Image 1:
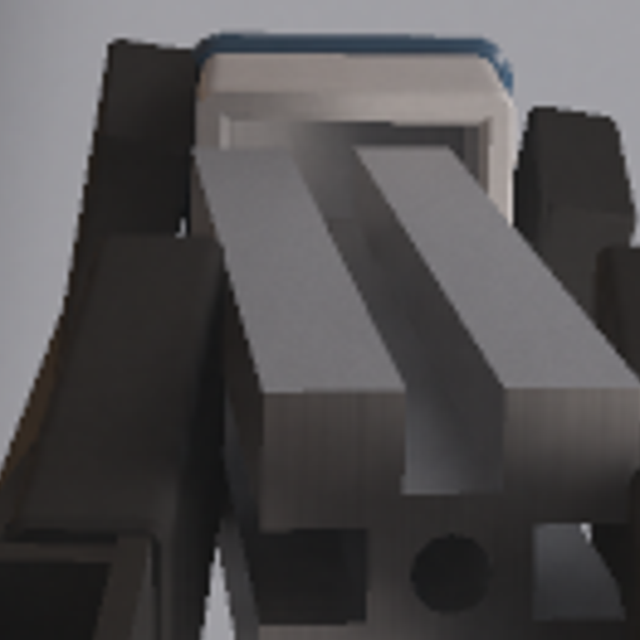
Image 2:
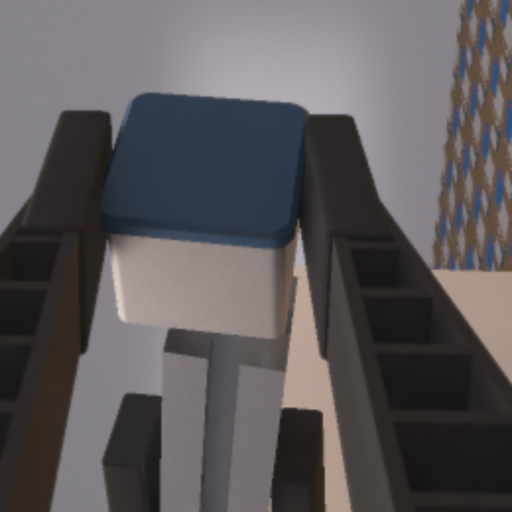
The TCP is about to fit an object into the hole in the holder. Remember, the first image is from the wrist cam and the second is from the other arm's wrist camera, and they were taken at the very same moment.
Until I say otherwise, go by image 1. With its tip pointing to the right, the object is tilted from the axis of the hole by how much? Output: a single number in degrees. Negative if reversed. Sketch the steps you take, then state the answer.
Tip at (318, 273)
50 mm back along its center line: (396, 449)
If it were straight, that would be at (331, 446)
The difference has a component of 65.0 px to the right
At about 16.5 px/mm, that's 65.0 / 16.5 = 3.9 mm
Its tail end leans asin(3.9 / 50) = 4° that way, so its tip points to the left
Answer: -4
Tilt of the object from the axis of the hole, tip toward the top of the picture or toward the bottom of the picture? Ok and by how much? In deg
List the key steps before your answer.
Tip at (318, 273)
50 mm back along its center line: (396, 449)
If it were straight, that would be at (331, 446)
The difference has a component of 4.1 px toward the bottom of the picture
At about 15.93 px/mm, that's 4.1 / 15.93 = 0.3 mm
Its tail end leans asin(0.3 / 50) = 0° that way
Answer: 0°
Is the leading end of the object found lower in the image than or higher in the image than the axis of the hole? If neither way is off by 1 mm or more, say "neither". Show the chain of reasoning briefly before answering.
Tip at (318, 273), hole at (353, 245)
Gap along the axis ≈ 10.7 mm
Pushed straight in, it lands at (316, 245)
Its miss has a component of 0.5 px toward the top of the picture
Scale that way ≈ 11.91 px/mm
Offset = 0.5 / 11.91 = 0.0 mm
Answer: neither
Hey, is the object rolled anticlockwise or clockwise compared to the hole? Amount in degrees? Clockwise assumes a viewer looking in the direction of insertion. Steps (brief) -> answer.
Across its tip, its midline runs from (190, 274) to (445, 272)
Matched to the hole, that would run from (190, 274) to (445, 272)
So it's rolled about 0°
Answer: 0°
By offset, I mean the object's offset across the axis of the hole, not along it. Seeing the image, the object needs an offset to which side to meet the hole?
The right
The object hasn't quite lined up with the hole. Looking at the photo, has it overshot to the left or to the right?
It has overshot to the left.
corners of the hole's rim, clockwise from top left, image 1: (229, 121), (480, 125), (474, 367), (226, 365)
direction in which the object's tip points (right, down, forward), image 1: [-0.13, -0.13, 0.98]
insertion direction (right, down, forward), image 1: [-0.05, -0.13, 0.99]
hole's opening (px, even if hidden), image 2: (212, 267)
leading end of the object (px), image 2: (232, 312)
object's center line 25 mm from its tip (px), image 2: (226, 401)
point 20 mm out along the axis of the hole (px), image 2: (217, 345)
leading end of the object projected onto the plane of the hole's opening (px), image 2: (230, 269)
